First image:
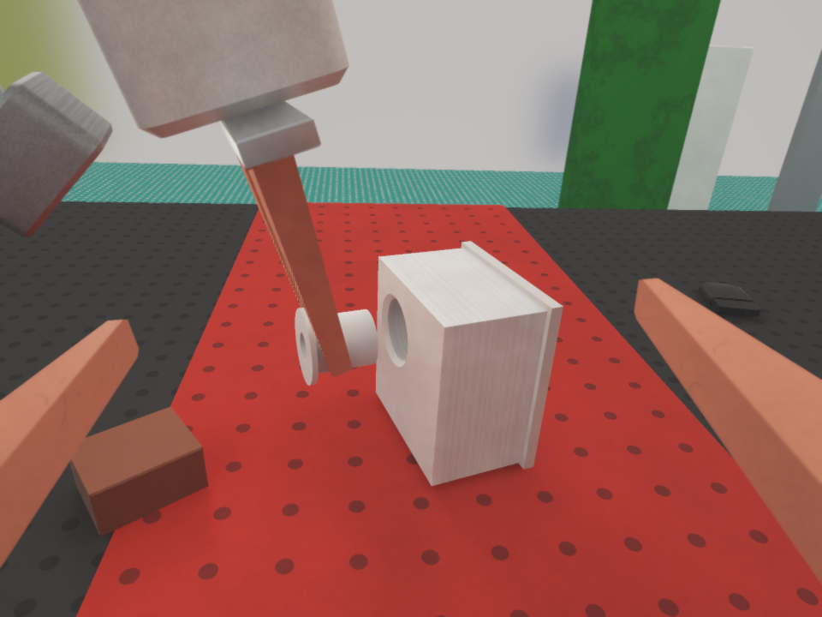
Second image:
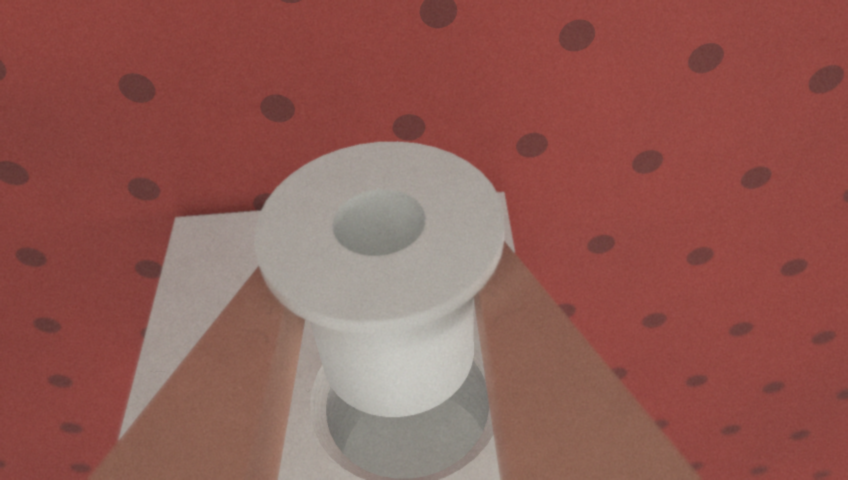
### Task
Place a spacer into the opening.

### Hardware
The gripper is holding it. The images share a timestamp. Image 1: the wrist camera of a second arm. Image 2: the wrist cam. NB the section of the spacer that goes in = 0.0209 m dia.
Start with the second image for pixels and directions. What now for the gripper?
It's lined up and straight, so guide it straight in.
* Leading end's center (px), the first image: (369, 336)
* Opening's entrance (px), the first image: (394, 330)
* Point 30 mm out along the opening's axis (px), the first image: (317, 342)
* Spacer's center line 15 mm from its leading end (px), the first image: (330, 342)
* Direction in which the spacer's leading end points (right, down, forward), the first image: [0.92, -0.13, 0.36]
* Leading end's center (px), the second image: (397, 349)
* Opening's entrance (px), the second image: (406, 394)
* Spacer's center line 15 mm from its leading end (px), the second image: (387, 278)
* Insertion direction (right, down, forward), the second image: [0.06, 0.69, 0.73]
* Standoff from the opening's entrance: 10 mm
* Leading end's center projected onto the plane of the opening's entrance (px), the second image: (403, 389)
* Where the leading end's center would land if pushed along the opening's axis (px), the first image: (394, 332)
